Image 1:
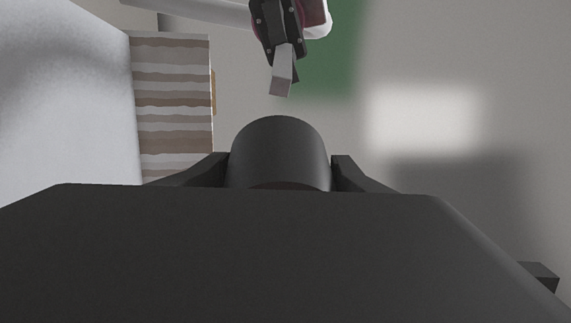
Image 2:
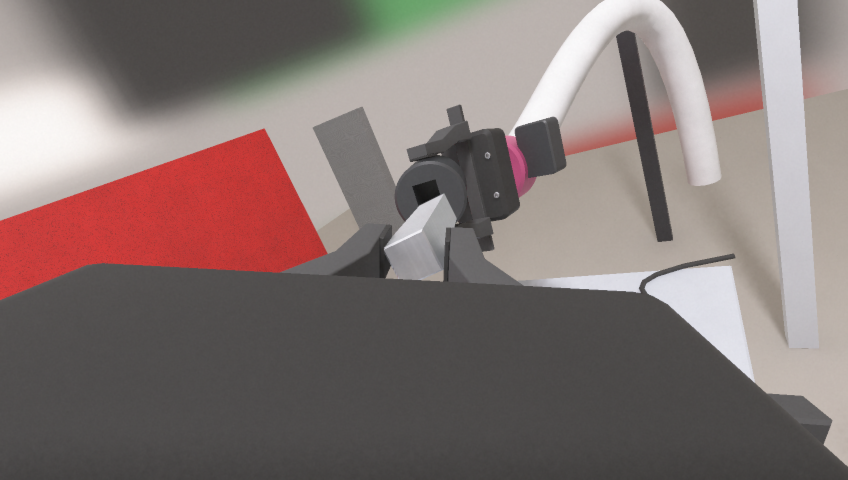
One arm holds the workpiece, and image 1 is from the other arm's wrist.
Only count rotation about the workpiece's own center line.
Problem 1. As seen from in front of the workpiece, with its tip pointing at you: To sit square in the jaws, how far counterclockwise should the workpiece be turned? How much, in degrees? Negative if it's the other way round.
29
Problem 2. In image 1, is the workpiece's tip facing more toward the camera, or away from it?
toward
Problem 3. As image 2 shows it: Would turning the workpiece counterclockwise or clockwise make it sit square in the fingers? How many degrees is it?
clockwise, 29°
